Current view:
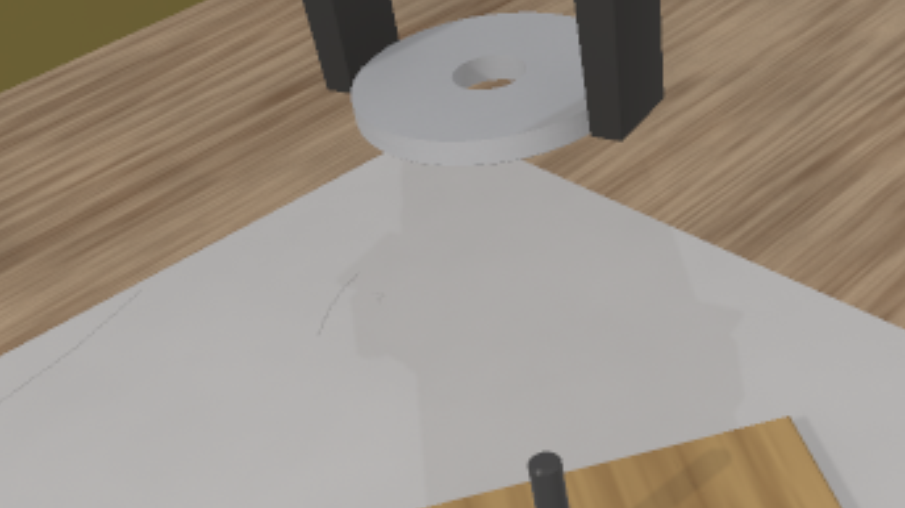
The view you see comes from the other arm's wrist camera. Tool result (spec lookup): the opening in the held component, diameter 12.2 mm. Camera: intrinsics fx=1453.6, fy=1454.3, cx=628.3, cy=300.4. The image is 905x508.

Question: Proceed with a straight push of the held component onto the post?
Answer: Yes. It's lined up and straight, so slide it straight on.
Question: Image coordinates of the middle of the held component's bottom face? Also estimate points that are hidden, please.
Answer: [493, 96]
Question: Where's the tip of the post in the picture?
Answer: [544, 460]
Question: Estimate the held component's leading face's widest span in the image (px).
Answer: 275 px
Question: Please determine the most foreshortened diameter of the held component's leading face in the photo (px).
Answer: 126 px
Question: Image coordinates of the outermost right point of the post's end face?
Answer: [557, 458]
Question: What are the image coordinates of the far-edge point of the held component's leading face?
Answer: [483, 39]
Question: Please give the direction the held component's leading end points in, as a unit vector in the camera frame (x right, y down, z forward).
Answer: [0.10, 0.81, 0.58]
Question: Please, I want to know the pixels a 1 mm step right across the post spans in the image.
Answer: 5.1
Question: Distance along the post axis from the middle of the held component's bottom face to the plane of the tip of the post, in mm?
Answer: 81.1 mm
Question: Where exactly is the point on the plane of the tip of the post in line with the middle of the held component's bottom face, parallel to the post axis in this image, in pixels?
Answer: [553, 463]
